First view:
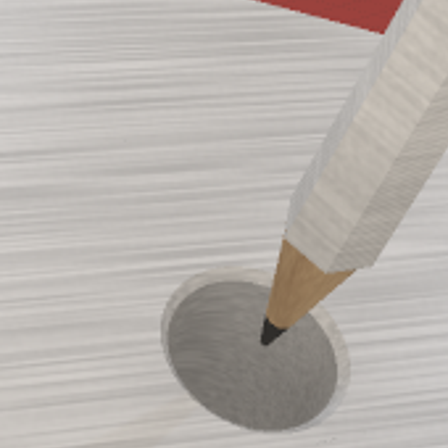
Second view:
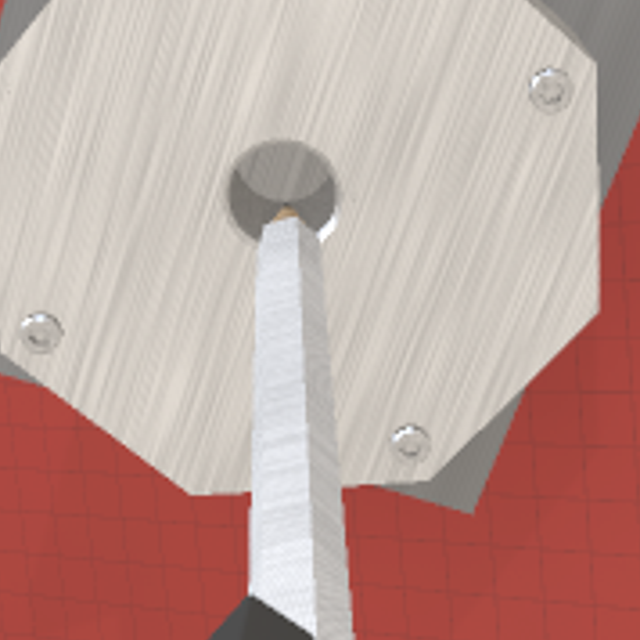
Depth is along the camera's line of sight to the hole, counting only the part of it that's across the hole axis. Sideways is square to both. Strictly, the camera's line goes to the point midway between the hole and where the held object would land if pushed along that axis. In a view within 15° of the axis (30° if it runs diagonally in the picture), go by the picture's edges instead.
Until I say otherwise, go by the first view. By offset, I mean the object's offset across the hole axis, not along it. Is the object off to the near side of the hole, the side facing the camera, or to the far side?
near
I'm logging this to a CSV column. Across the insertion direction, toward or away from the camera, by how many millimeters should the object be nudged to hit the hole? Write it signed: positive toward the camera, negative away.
-1
